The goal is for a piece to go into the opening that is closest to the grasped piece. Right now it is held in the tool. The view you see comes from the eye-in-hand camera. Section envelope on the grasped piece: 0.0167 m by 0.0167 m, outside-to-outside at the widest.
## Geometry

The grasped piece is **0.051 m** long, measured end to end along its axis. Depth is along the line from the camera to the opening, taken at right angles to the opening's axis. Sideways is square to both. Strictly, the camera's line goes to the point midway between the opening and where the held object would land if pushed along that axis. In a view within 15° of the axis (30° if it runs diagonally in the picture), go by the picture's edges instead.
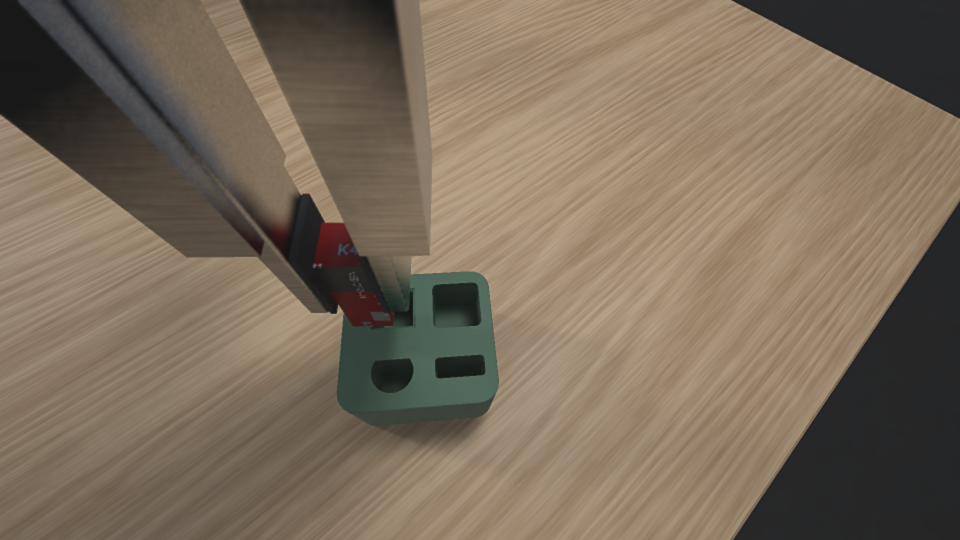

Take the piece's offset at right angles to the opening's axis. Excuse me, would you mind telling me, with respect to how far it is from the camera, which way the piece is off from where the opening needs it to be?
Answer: Too near the camera
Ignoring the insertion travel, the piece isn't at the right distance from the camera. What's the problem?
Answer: It's too close to the camera.
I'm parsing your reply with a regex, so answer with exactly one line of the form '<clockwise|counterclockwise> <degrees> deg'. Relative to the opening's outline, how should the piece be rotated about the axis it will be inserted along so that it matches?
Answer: counterclockwise 3 deg
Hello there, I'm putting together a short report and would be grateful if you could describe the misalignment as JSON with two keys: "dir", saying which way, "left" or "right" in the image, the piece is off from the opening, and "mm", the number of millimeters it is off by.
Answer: {"dir": "left", "mm": 7.3}
